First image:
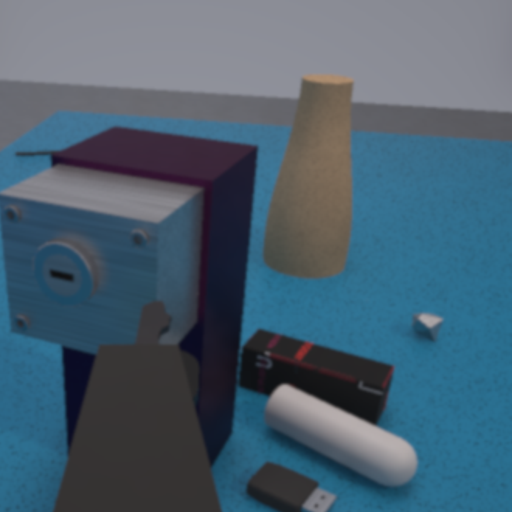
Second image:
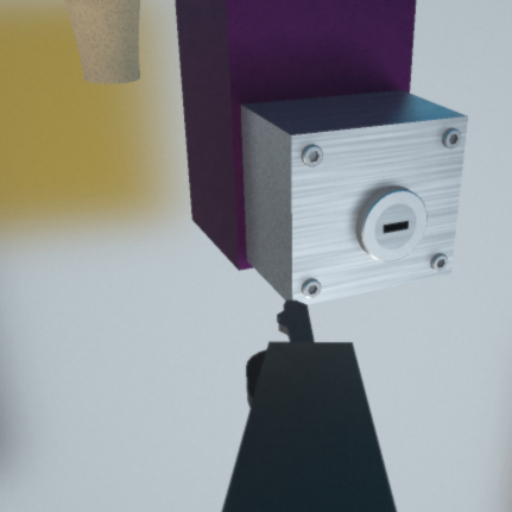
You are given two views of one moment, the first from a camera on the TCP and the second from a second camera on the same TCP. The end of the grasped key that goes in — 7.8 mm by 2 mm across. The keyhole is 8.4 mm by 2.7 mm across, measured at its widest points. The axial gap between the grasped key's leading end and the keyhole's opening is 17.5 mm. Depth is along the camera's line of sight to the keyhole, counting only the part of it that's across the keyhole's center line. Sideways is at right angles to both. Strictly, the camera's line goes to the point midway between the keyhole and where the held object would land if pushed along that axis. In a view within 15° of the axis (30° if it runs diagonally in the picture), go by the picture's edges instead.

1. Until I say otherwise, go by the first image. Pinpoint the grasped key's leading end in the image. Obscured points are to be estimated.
(158, 304)

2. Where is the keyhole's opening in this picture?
(61, 275)

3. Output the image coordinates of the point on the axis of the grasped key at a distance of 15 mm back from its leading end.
(153, 333)

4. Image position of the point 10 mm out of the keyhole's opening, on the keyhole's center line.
(44, 288)

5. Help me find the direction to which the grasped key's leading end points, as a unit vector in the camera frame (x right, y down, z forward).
[0.06, -0.51, 0.86]

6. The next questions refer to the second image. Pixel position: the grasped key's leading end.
(290, 303)

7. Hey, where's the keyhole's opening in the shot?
(395, 226)

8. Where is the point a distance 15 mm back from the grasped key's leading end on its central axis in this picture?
(295, 332)

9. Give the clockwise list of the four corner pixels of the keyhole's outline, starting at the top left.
(383, 224), (408, 220), (408, 229), (382, 233)

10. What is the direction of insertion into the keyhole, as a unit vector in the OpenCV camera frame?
[-0.46, -0.46, 0.76]

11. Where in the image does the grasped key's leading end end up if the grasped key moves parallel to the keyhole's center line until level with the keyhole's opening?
(263, 275)

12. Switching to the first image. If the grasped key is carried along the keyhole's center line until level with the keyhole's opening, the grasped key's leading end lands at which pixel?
(183, 279)

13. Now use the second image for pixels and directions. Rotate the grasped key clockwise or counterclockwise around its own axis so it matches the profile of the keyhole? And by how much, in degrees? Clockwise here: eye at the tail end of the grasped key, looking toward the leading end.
0°

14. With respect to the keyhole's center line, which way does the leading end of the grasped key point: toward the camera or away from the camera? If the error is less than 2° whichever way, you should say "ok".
Away

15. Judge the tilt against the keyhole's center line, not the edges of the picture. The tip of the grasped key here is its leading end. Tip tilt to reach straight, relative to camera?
15° toward the camera.

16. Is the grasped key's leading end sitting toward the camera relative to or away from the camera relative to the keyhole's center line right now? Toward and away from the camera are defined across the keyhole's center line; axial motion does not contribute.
Toward

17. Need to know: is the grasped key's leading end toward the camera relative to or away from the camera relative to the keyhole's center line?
Toward

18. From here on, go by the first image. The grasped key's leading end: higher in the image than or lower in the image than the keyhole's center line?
Lower

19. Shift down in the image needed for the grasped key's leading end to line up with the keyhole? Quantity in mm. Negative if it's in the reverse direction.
-23.7
